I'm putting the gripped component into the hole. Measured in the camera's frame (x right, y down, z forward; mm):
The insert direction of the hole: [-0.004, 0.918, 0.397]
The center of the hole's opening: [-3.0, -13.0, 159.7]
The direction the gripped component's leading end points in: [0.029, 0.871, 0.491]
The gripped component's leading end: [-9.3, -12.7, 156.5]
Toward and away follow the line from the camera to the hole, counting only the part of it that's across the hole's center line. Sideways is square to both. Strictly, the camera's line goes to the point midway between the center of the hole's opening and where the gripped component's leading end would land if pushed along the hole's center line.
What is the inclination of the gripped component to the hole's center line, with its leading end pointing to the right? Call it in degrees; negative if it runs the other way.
2
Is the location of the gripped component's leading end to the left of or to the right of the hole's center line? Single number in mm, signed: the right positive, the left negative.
-6.4
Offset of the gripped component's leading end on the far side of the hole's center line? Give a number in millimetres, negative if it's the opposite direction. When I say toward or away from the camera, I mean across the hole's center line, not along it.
-2.8
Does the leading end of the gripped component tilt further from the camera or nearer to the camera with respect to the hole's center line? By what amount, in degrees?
Further, 6°
